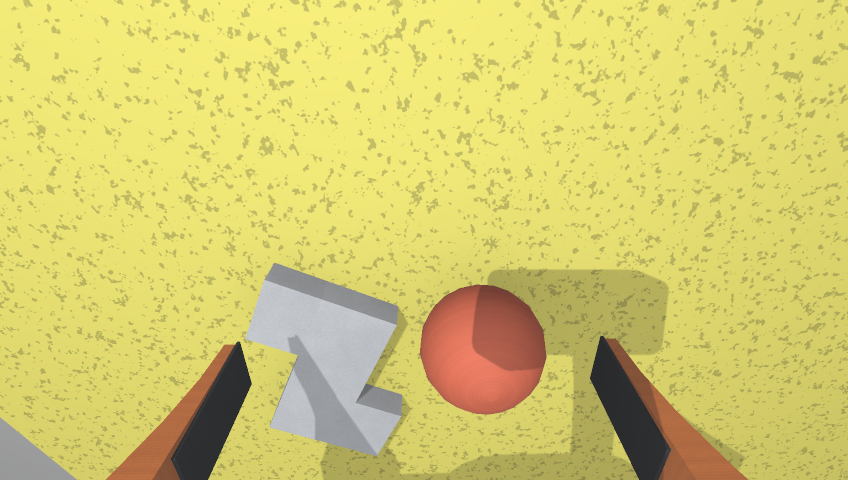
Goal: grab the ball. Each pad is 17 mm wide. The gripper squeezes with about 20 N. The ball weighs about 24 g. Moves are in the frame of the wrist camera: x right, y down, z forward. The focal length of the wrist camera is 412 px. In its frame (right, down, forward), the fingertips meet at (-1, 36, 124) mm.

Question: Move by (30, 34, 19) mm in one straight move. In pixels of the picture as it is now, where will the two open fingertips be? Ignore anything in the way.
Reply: (357, 445) and (660, 440)

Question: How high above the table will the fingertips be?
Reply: 37 mm

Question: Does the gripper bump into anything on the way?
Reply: No

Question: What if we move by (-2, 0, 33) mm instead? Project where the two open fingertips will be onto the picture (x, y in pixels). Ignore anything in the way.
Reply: (278, 337) and (553, 332)
